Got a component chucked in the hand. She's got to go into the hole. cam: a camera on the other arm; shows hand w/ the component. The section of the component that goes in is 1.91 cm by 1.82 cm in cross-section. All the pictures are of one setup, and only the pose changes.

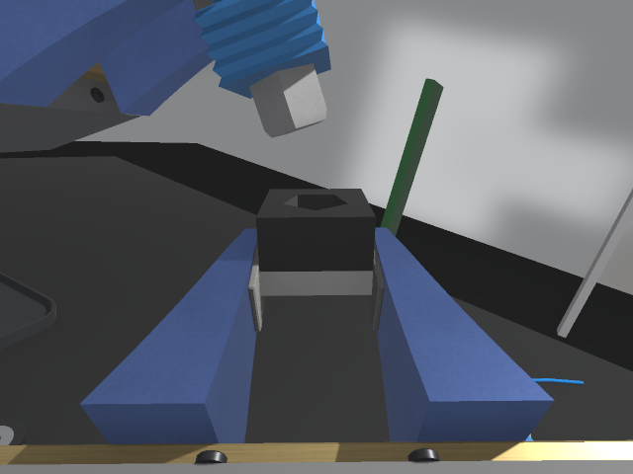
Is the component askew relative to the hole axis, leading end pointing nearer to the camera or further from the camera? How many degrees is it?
nearer, 6°

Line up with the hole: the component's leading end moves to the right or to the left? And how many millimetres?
right, 4.7 mm

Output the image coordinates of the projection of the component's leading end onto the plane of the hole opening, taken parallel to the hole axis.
(300, 199)

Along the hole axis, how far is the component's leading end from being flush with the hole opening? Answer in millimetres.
21.5 mm

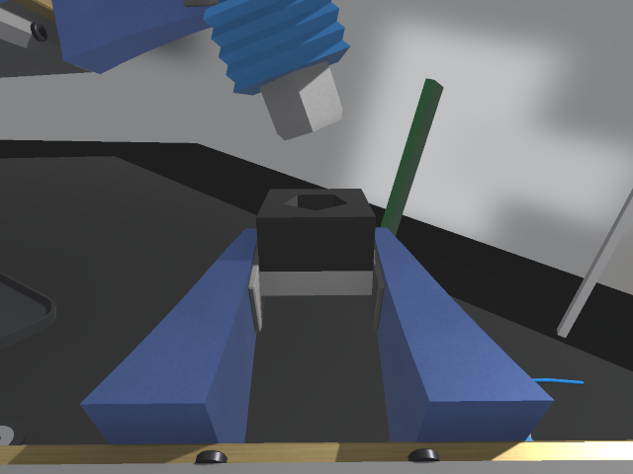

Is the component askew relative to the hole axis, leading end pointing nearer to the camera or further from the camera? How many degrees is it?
0°

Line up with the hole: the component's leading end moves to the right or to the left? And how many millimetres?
right, 0.7 mm

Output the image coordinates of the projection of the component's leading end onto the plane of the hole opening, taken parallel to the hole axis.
(313, 203)

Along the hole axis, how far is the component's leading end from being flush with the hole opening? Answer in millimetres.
21.7 mm

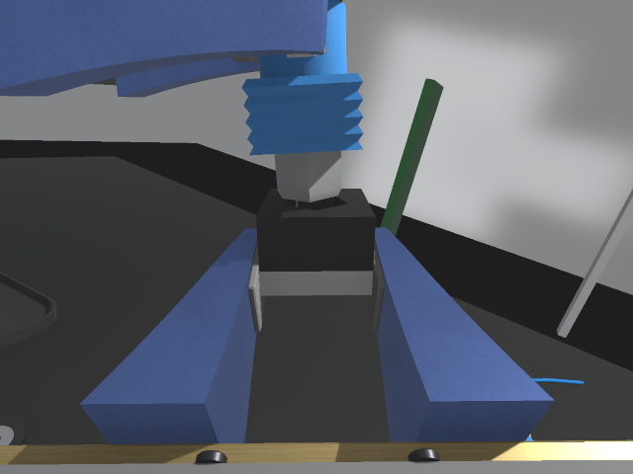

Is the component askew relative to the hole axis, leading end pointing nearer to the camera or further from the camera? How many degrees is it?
0°

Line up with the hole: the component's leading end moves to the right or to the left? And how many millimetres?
right, 1.7 mm

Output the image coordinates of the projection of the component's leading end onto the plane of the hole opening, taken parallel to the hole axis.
(310, 201)

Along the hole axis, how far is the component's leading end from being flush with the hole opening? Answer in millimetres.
2.2 mm

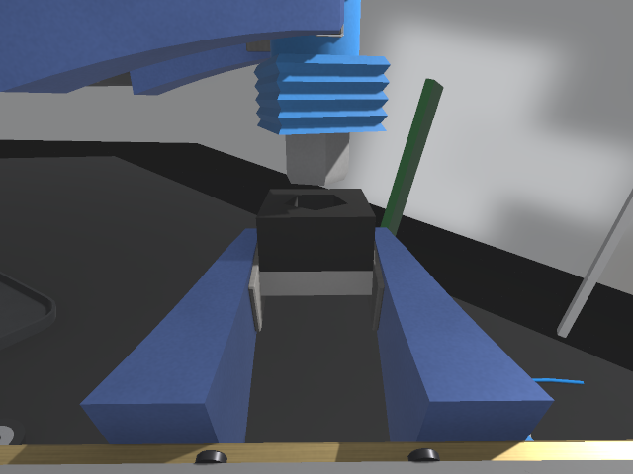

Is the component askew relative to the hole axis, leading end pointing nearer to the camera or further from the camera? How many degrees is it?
0°

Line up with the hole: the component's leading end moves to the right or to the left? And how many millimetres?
0.0 mm

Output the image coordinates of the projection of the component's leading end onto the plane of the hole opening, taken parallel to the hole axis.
(315, 201)

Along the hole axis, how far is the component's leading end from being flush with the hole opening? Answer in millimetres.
6.7 mm

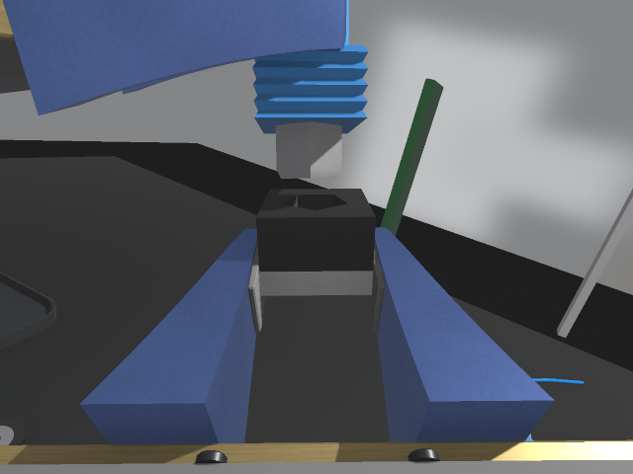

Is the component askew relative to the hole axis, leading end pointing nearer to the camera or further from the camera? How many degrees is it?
nearer, 12°

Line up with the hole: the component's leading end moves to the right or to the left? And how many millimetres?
right, 2.0 mm

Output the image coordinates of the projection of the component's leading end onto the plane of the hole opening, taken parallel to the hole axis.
(309, 201)

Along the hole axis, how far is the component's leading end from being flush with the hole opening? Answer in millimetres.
7.3 mm
